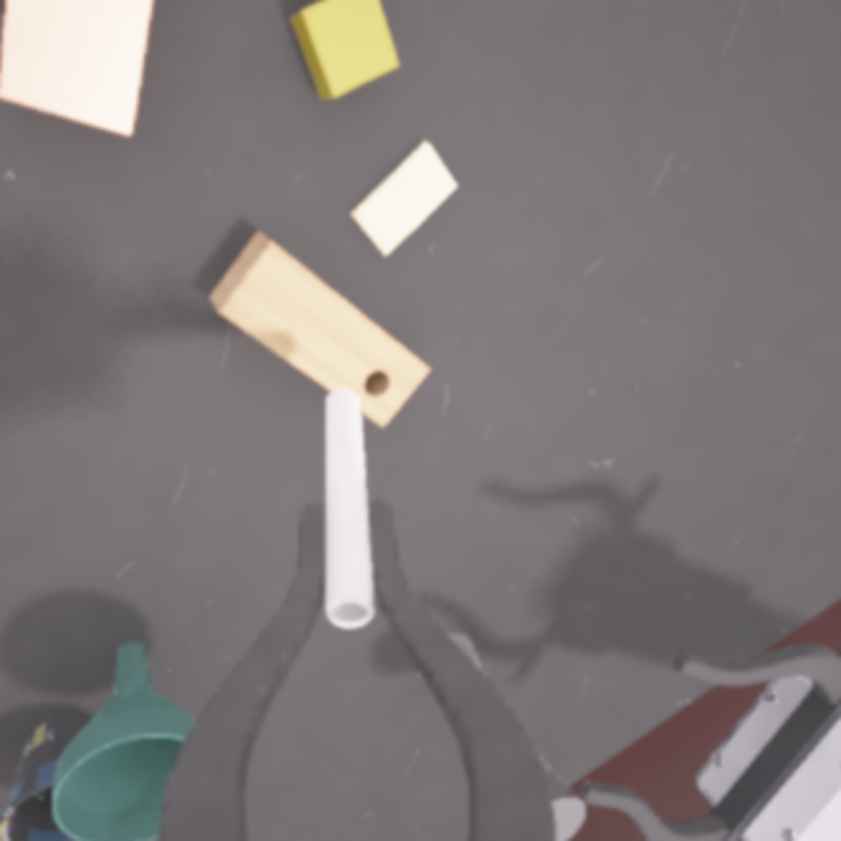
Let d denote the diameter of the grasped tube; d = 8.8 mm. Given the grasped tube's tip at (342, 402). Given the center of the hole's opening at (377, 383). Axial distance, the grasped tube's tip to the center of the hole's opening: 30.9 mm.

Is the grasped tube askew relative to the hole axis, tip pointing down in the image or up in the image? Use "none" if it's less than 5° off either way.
up
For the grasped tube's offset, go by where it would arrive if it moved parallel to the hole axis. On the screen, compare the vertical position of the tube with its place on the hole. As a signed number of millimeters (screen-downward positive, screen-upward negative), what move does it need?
+8.9 mm
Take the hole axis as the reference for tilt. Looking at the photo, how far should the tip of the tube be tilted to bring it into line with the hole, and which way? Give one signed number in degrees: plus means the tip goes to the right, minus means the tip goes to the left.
-16°
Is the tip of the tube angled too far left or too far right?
Too far right
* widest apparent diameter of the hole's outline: 29 px
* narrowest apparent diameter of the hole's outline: 25 px
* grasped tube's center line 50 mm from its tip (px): (347, 541)
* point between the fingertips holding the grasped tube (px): (346, 508)
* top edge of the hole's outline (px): (377, 370)
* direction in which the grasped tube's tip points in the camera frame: [-0.03, -0.62, 0.79]
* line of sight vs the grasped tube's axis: 35°
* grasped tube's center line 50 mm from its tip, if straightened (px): (418, 494)
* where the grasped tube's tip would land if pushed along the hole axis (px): (312, 365)
